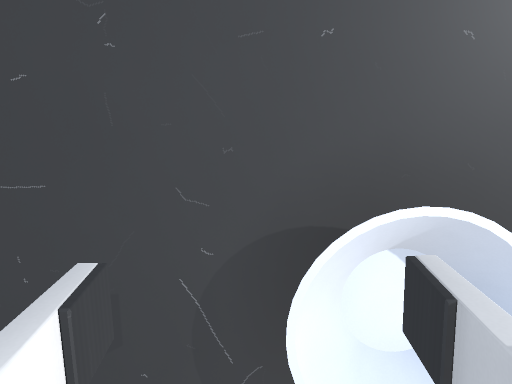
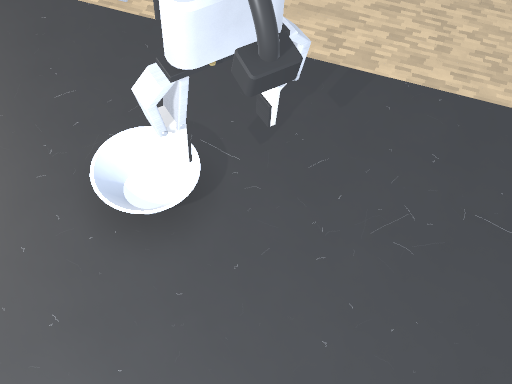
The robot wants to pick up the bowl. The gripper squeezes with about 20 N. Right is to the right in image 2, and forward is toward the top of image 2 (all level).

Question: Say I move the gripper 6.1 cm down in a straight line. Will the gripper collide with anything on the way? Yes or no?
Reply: Yes
